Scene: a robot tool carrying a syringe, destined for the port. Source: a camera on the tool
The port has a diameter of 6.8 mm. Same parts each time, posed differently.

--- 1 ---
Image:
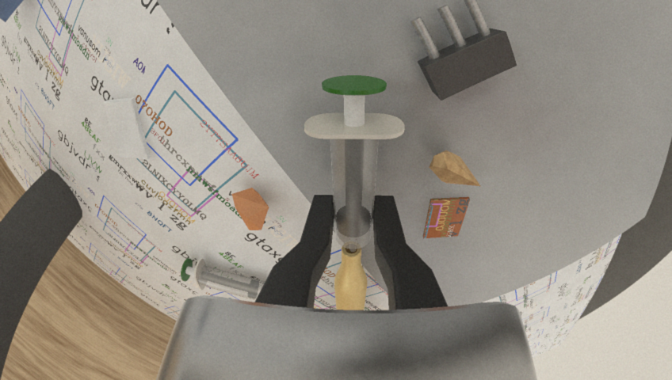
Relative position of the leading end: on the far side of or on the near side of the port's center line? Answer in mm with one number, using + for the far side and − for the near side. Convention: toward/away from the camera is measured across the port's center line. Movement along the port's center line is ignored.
-1
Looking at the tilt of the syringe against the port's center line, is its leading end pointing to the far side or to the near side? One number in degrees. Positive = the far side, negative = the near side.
0
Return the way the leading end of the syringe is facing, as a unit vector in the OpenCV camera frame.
[0.03, 0.78, 0.62]

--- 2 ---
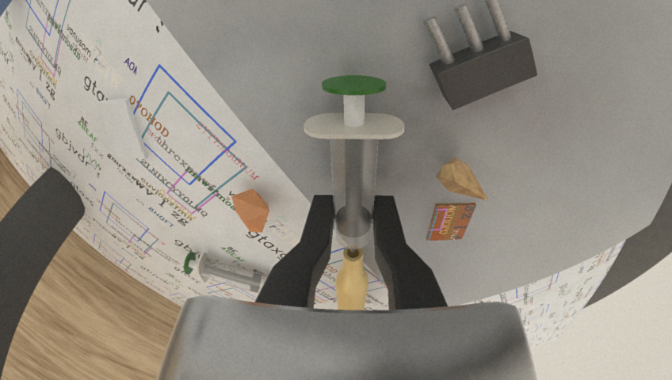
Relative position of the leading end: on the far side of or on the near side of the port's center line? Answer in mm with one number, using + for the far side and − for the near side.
2
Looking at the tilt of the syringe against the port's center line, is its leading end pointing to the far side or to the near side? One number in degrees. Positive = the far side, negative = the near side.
-5
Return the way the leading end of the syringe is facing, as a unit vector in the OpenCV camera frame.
[0.04, 0.78, 0.62]

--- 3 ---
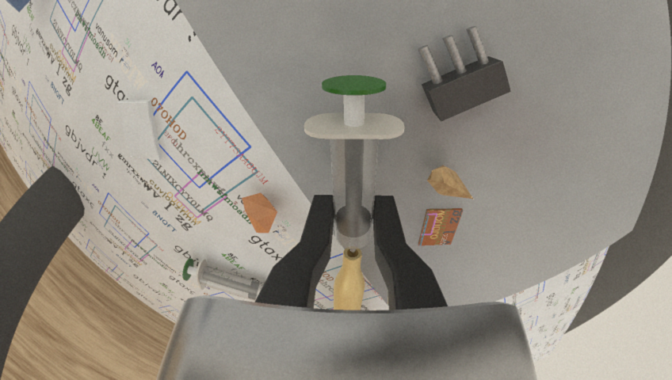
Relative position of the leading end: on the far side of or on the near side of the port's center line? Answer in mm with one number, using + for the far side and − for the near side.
-6
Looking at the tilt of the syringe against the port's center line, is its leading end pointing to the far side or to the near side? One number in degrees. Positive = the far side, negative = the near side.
2
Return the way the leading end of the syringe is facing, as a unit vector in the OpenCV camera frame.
[0.04, 0.78, 0.62]

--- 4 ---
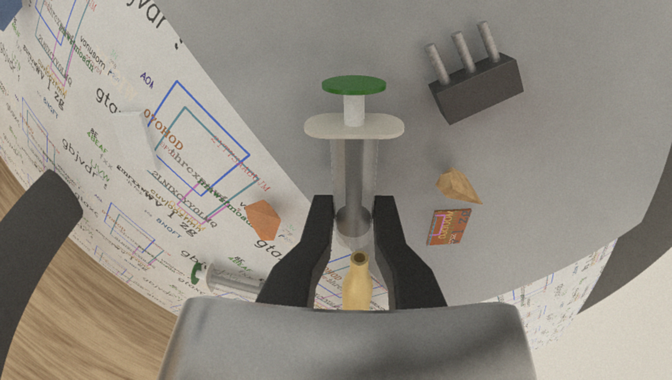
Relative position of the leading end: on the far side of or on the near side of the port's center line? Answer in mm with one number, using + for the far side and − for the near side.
-2
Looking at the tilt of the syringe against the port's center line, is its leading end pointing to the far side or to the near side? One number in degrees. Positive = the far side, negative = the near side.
-2
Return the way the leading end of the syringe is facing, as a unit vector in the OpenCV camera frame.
[0.04, 0.78, 0.62]

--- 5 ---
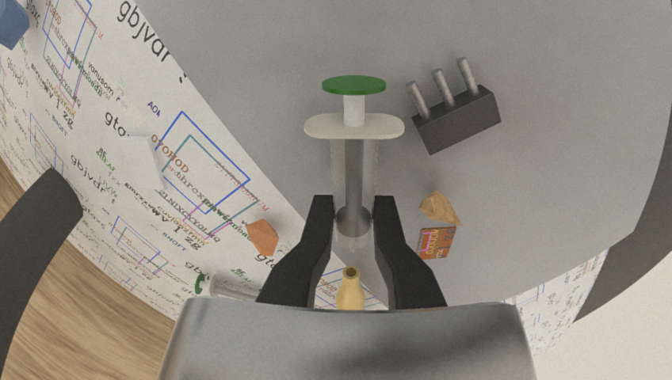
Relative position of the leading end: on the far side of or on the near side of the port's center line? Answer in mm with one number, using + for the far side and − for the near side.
-3
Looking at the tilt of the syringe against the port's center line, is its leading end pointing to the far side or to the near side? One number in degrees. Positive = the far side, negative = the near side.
0
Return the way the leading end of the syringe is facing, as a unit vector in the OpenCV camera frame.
[0.04, 0.78, 0.62]

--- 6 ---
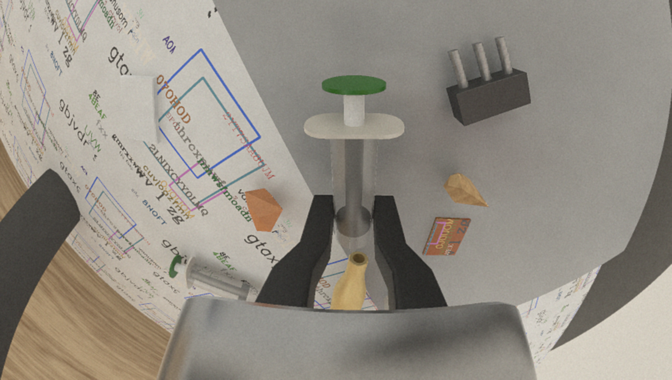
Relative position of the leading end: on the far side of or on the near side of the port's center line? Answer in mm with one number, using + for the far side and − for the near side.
0
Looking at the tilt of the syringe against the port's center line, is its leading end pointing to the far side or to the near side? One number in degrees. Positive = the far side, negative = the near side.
6
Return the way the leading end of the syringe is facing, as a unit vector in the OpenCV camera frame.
[0.04, 0.78, 0.62]

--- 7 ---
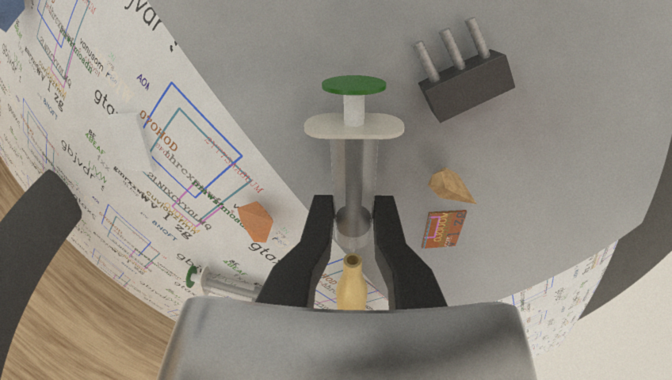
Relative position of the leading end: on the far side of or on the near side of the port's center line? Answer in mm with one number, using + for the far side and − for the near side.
0
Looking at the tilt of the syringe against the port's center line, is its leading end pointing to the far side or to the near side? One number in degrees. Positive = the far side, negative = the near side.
0
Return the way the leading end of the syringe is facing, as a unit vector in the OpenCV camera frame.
[0.04, 0.78, 0.62]

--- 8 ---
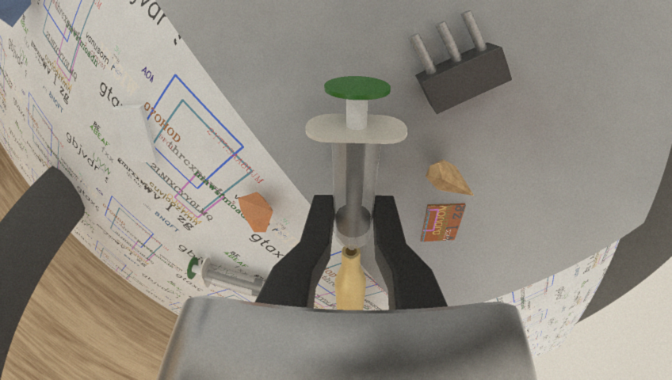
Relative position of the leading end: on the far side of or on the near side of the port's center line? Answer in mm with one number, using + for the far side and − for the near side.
-3
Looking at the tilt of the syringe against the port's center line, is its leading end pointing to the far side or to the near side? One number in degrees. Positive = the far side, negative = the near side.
2
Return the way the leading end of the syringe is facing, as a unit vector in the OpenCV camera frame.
[0.02, 0.75, 0.66]
